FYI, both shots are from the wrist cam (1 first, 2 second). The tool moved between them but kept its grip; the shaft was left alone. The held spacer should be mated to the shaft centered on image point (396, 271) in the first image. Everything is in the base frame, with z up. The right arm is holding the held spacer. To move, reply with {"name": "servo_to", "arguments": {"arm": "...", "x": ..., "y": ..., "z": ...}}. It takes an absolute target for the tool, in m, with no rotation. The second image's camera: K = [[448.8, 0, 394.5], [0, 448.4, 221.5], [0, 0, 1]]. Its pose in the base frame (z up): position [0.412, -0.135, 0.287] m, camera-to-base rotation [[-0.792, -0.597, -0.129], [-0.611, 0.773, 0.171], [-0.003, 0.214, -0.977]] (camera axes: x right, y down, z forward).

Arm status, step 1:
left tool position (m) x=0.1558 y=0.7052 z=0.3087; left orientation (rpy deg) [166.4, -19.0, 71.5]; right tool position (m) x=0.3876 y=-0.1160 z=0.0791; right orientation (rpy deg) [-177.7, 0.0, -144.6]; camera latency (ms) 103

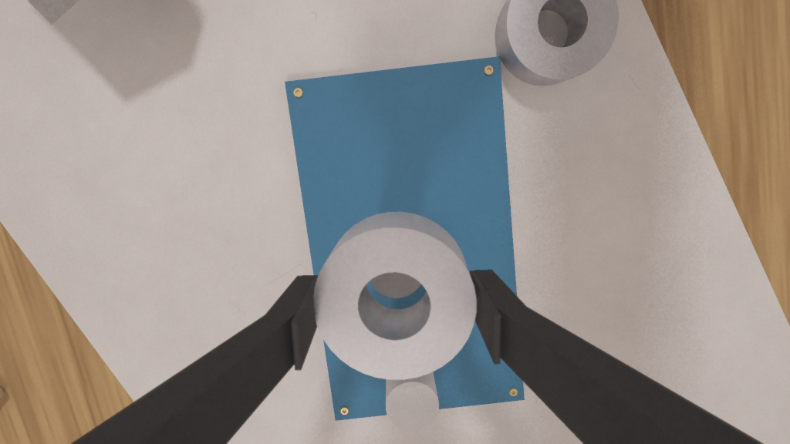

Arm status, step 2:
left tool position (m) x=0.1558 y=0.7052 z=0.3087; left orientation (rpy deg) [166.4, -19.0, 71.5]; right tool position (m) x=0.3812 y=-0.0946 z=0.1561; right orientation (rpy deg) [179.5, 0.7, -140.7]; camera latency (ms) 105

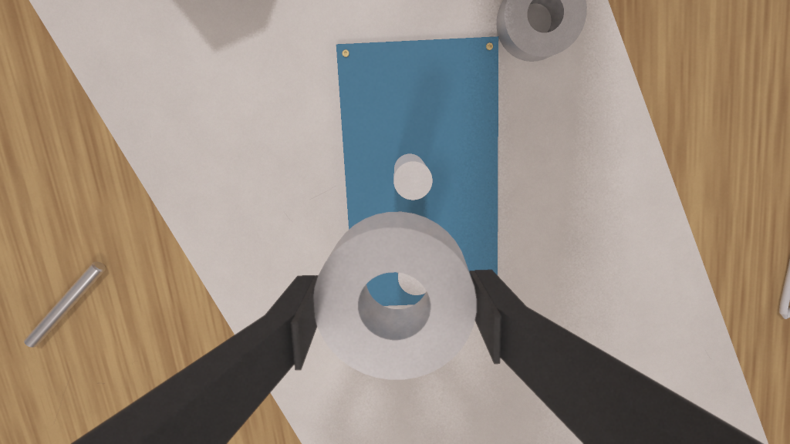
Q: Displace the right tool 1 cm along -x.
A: {"name": "servo_to", "arguments": {"arm": "right", "x": 0.3712, "y": -0.0946, "z": 0.1561}}
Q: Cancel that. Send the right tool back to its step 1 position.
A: {"name": "servo_to", "arguments": {"arm": "right", "x": 0.3876, "y": -0.1160, "z": 0.0791}}
